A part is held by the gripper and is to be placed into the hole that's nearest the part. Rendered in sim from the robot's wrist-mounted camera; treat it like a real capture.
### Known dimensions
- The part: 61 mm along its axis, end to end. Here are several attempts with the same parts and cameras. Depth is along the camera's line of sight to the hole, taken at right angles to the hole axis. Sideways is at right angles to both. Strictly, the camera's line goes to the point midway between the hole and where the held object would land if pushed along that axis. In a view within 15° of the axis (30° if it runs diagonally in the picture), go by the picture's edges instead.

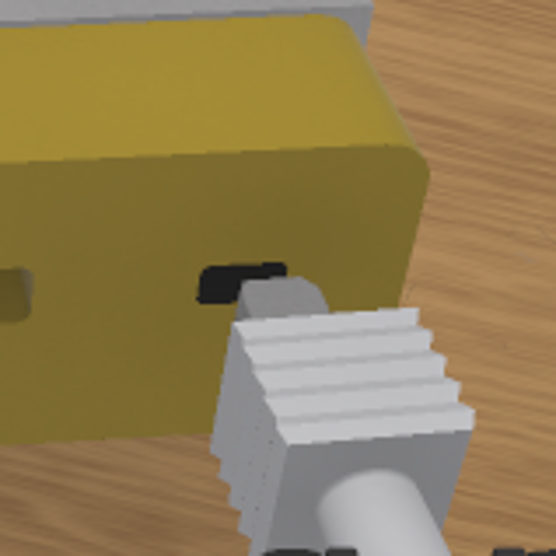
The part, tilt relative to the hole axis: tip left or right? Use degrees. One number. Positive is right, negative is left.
-2
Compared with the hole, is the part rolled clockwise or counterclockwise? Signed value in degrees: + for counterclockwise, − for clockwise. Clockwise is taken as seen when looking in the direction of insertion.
0
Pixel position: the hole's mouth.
[242, 283]
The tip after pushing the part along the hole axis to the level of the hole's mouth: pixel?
[256, 255]

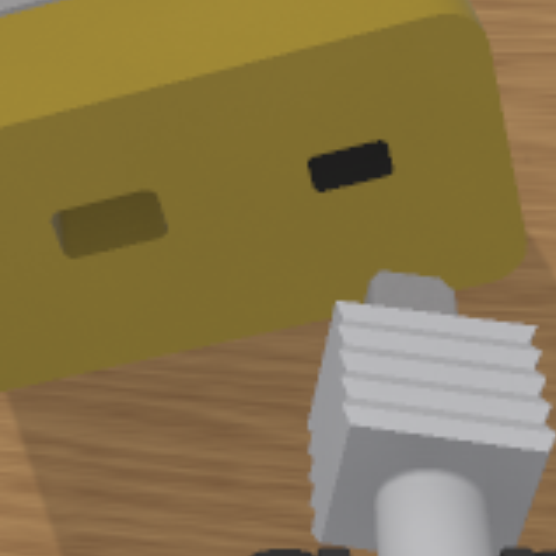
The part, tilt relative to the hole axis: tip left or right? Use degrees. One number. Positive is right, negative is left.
+9
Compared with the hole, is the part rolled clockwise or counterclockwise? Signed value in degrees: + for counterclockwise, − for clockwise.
-20
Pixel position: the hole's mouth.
[350, 166]
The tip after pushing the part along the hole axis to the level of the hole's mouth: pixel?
[351, 123]

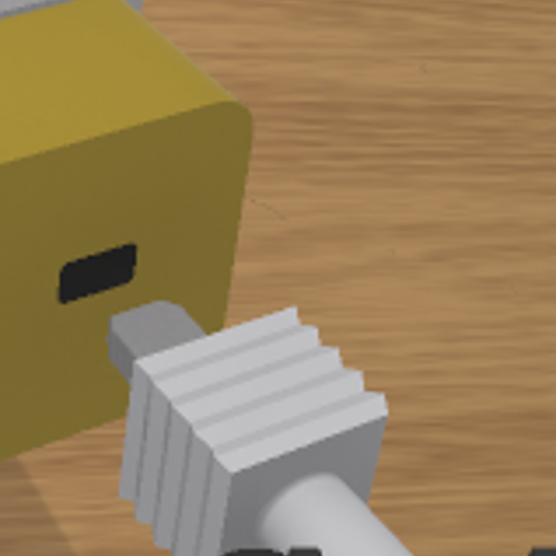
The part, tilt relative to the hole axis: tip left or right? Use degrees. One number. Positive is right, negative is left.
0
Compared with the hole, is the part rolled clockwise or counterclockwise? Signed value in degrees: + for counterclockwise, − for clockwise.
0
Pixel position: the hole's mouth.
[97, 273]
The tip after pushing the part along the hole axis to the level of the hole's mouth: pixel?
[95, 275]

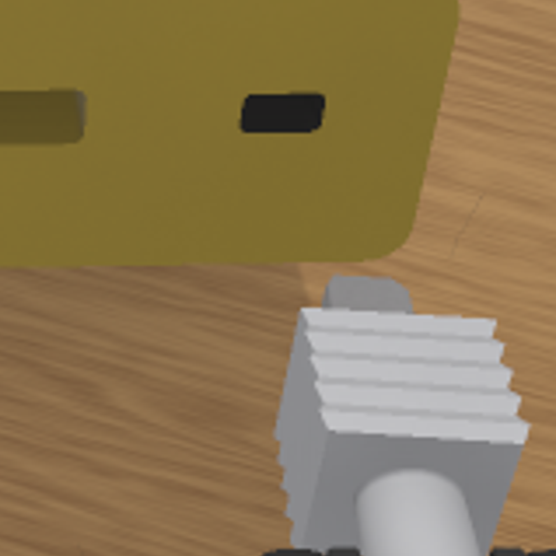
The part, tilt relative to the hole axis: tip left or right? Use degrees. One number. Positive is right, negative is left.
+5
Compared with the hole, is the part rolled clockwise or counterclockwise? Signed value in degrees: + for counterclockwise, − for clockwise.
-1
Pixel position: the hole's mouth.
[282, 113]
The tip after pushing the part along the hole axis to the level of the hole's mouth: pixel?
[304, 130]

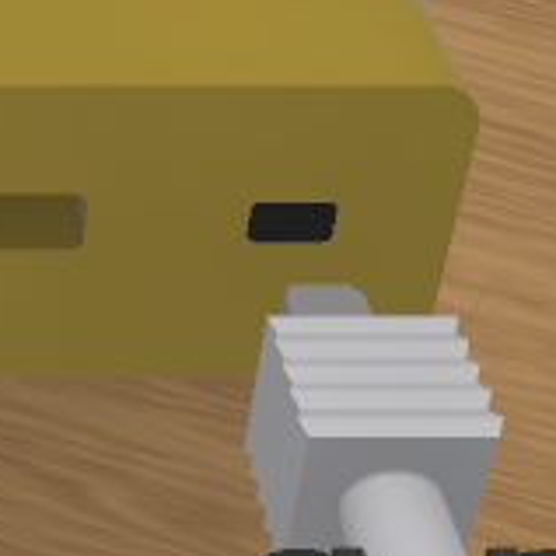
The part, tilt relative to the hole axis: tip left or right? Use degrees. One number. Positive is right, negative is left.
0
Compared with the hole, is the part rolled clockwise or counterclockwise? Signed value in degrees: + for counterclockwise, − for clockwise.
0
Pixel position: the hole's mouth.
[291, 222]
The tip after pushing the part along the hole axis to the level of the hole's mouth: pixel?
[291, 222]

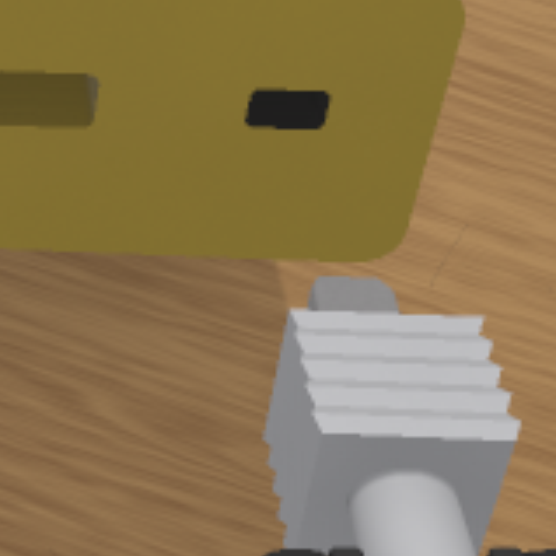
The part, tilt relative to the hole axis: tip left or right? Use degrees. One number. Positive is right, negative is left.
+2
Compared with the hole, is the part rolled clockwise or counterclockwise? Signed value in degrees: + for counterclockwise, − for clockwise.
+2
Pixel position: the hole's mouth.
[287, 109]
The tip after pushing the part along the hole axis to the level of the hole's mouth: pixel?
[287, 110]

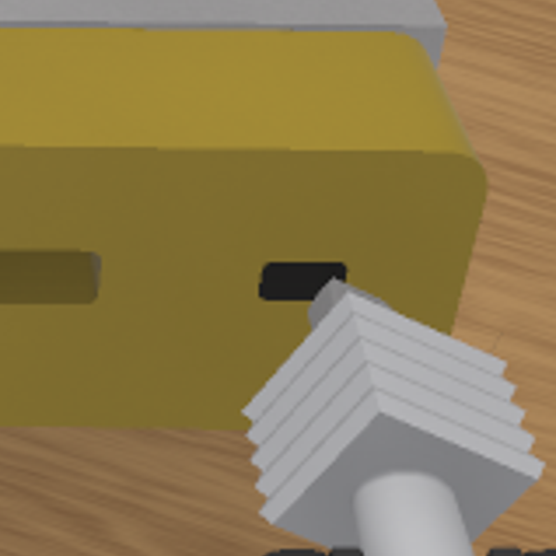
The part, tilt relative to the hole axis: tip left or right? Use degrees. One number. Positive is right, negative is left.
+2
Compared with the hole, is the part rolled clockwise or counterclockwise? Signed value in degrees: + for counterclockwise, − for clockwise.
-26
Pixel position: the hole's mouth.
[302, 281]
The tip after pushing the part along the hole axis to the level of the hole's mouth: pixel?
[324, 228]

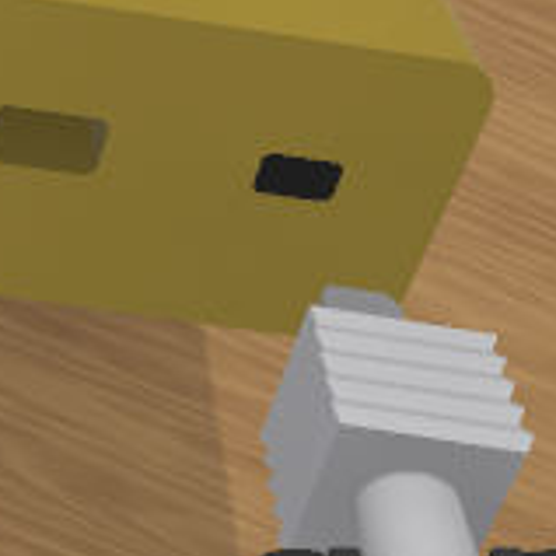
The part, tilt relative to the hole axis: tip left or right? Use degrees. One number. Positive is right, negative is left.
+3
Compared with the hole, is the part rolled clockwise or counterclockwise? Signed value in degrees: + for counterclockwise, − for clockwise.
+2
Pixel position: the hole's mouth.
[297, 177]
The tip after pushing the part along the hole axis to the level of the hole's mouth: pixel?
[310, 183]
